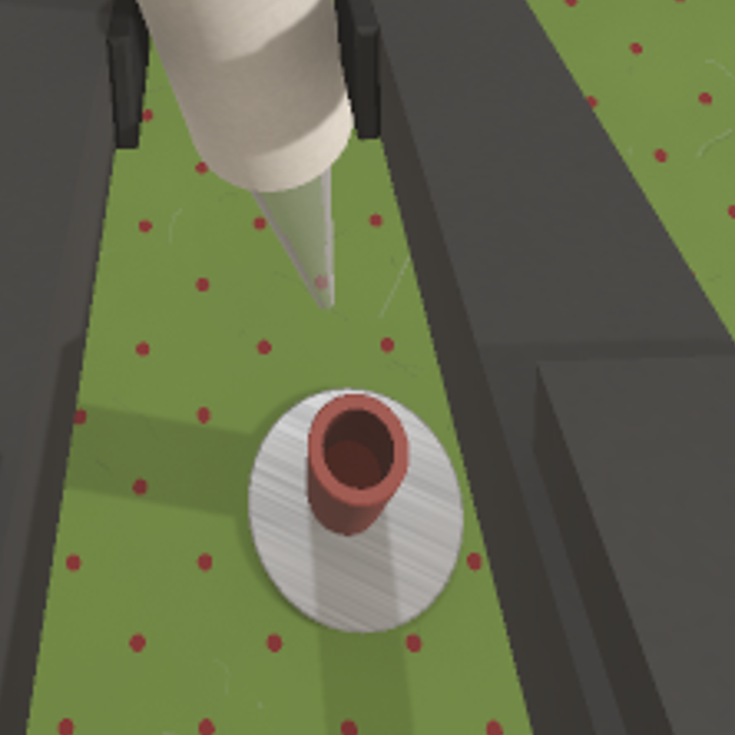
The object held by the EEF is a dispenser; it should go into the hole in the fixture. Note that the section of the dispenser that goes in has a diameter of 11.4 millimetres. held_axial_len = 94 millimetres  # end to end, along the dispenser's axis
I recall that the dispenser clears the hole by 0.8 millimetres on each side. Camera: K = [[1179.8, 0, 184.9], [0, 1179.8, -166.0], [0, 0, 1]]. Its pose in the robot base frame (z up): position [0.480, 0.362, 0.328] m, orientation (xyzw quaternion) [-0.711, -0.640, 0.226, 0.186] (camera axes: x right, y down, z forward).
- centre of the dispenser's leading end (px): (325, 300)
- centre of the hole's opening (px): (358, 448)
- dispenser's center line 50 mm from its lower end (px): (267, 100)
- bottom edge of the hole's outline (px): (361, 489)
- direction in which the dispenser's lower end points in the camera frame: [0.20, 0.68, 0.71]
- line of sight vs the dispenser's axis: 22°
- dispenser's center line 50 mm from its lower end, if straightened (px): (333, 180)
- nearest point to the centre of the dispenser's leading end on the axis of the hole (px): (381, 371)
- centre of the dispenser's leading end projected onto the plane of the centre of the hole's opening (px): (319, 396)
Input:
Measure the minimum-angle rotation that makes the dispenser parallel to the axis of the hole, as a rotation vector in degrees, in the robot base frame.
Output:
[-6, 10, 0]
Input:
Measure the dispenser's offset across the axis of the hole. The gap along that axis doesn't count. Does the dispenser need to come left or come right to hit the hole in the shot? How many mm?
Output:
Right, 6.5 mm
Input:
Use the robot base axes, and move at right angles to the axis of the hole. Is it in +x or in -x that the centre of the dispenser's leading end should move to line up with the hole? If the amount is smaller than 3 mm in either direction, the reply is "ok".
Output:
+x
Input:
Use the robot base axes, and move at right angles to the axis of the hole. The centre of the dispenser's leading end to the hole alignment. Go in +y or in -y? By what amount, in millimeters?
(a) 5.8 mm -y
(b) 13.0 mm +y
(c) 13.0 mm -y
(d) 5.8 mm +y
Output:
d
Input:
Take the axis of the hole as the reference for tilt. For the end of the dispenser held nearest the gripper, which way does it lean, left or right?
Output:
left
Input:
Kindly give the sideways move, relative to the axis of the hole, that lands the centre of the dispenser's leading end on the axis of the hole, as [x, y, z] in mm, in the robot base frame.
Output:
[9.0, 5.8, 0.0]
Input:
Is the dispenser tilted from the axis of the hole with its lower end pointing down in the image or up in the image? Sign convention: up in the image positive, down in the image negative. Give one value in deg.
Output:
-10
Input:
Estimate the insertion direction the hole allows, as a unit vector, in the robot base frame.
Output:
[0.00, 0.00, -1.00]
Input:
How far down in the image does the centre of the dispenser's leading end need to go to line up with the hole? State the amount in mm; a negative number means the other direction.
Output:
+8.5
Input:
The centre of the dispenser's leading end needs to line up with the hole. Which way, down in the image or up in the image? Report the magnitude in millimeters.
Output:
down, 8.5 mm
